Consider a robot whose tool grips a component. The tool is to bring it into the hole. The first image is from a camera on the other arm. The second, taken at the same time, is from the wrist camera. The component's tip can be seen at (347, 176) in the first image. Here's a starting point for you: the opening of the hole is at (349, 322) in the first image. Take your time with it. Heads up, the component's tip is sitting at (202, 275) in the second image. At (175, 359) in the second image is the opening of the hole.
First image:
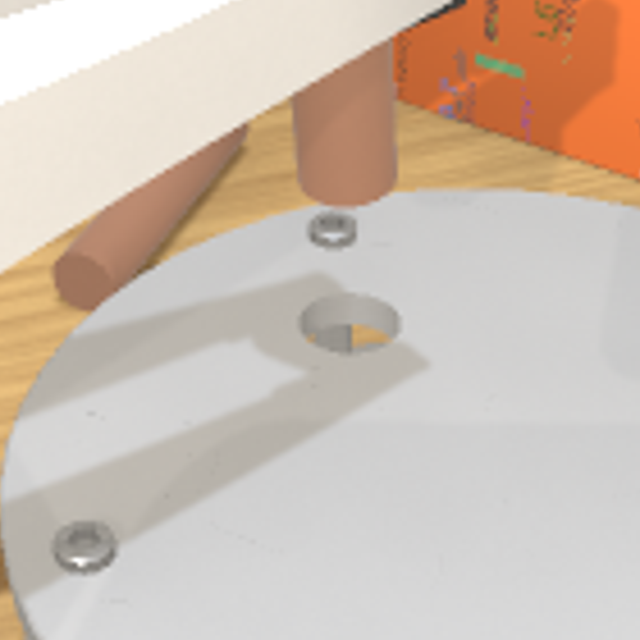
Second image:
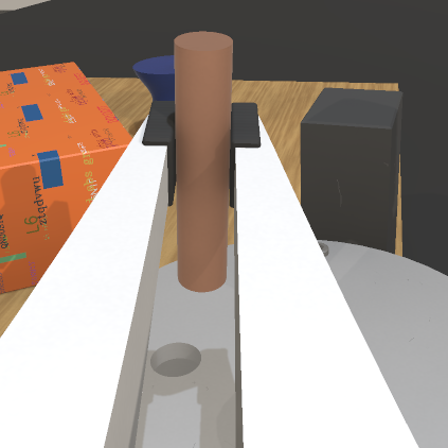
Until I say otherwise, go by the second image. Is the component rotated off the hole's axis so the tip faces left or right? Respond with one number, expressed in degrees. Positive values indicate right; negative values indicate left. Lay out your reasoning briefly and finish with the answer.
Tip at (202, 275)
50 mm back along its center line: (203, 47)
If it were straight, that would be at (186, 39)
The difference has a component of 15.3 px right
At about 5.6 px/mm, that's 15.3 / 5.6 = 2.7 mm
Its tail end leans asin(2.7 / 50) = 3° that way, so its tip points left
Answer: -3
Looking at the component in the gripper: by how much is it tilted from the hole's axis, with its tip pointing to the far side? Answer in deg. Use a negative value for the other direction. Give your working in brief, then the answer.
If it were straight, the component would be seen about 58° from end-on
It's seen about 51° from end-on
Its tail end leans 58 - 51 = 7° to the near side, so its tip points to the far side
Answer: +7
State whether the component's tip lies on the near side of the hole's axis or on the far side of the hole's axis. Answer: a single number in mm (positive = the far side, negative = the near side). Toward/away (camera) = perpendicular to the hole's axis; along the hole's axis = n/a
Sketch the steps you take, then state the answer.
The second image: tip at (202, 275), hole at (175, 359)
The first image: tip at (347, 176), hole at (349, 322)
Let g be the gap along the axis, d the offset away from the second image's camera, and s the offset to the right in the second image
s ≈ 7.2 mm
In the second image it looks 15.7 mm out along the axis: 0.78 g + 0.63 d - 0.02 s = 15.7
In the first image it looks -0.5 mm across the axis (right is positive): 0.76 d + 0.65 s = -0.5
Solving: g = 25.8 mm, d = -6.8 mm
Answer: -6.8
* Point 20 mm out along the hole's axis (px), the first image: (352, 174)
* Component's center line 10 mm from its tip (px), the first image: (342, 96)
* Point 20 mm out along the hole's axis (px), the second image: (169, 284)
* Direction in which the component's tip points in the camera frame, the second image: [-0.02, 0.89, 0.45]
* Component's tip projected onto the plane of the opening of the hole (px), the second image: (208, 376)
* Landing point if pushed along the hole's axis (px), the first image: (344, 375)
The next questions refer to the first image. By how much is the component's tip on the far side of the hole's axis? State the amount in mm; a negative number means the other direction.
-9.9
